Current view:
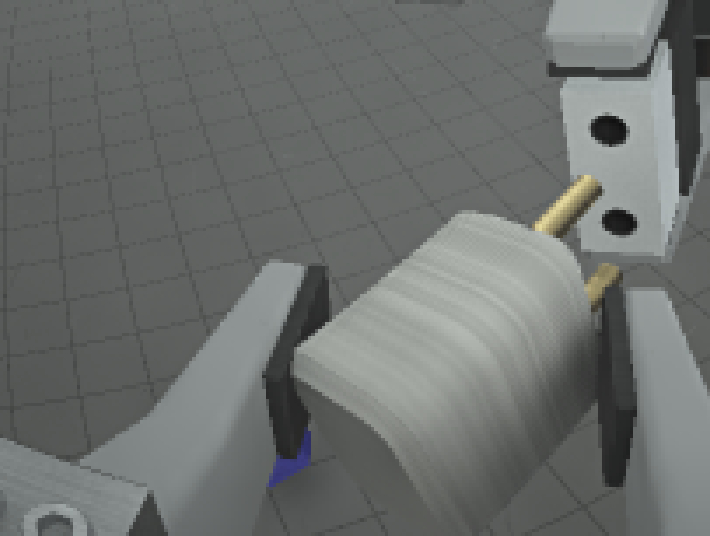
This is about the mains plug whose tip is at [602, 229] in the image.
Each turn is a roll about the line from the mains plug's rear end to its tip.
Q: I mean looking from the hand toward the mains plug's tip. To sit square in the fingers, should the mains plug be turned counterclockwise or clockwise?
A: clockwise
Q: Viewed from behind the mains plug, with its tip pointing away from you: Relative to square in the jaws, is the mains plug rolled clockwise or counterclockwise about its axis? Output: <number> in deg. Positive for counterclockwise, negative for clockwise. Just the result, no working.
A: 17
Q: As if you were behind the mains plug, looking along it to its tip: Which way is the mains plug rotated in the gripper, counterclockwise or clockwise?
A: counterclockwise
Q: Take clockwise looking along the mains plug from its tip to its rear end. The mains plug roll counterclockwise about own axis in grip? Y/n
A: no
